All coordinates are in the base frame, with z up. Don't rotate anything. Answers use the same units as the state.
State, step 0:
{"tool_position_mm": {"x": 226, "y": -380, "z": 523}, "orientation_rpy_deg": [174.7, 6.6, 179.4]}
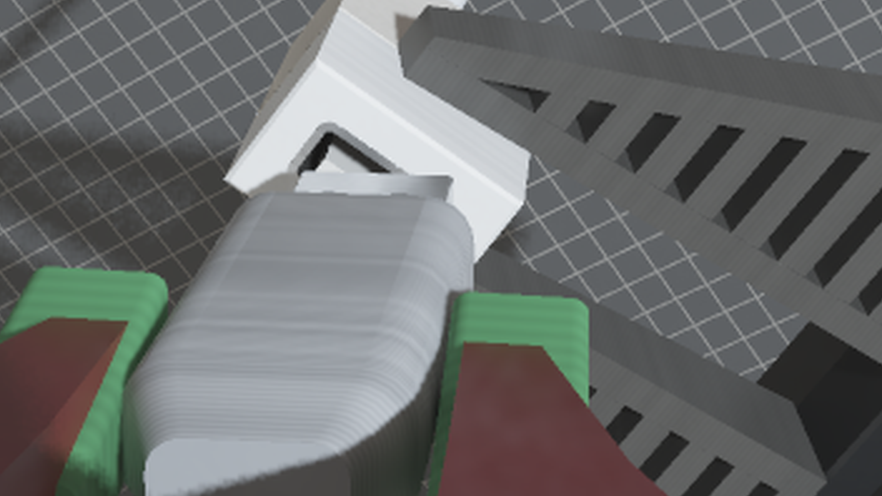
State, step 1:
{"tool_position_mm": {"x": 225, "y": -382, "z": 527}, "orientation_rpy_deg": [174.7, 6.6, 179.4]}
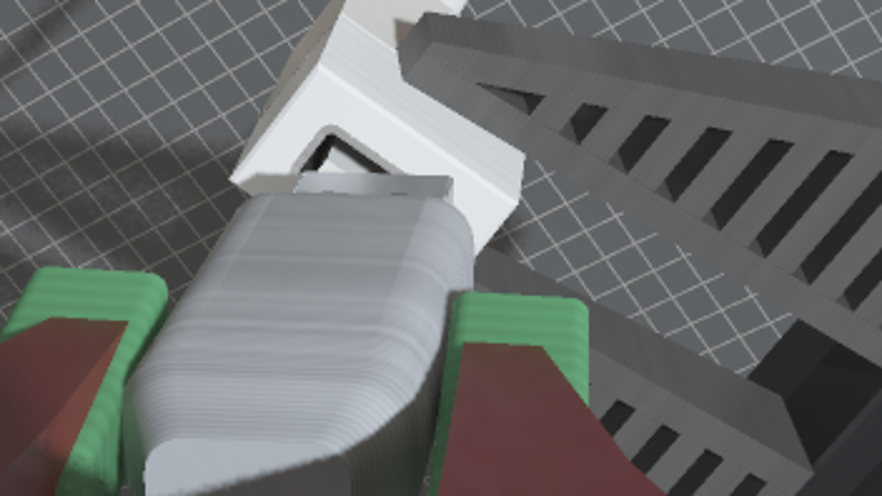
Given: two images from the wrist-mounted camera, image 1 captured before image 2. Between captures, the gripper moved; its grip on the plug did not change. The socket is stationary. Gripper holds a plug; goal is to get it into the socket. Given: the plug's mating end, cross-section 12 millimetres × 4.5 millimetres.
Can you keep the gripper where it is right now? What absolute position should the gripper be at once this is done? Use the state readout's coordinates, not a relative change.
{"x": 225, "y": -382, "z": 527}
